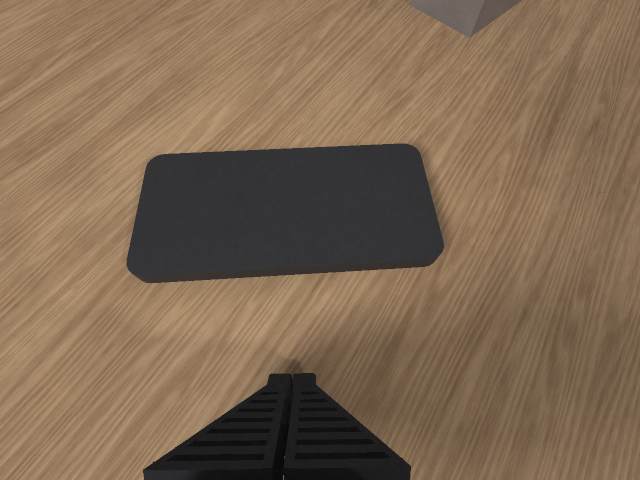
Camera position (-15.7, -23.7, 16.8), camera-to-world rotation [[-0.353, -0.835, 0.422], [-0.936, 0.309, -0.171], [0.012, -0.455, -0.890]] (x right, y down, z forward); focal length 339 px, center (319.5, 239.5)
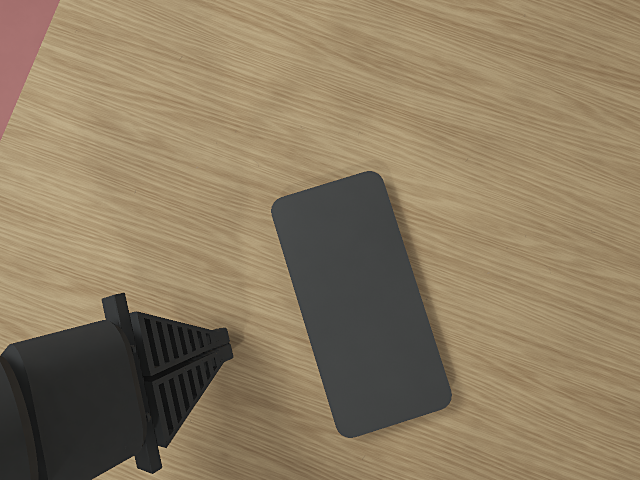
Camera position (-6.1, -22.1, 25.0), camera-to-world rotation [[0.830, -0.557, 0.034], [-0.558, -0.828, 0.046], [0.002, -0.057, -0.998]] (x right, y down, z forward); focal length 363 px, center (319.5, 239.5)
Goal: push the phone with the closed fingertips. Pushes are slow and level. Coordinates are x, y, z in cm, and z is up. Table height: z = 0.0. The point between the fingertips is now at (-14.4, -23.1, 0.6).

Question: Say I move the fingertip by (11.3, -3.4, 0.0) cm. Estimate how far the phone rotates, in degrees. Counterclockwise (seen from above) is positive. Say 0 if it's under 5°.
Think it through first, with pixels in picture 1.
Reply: The push goes from (292, 386) to (285, 172).
In picture 1, it goes mostly up.
The center of mass is at (287, 207).
The push's line passes through the center of mass.
Pushing up, through the center of mass, slides it with almost no turn.
Answer: 0
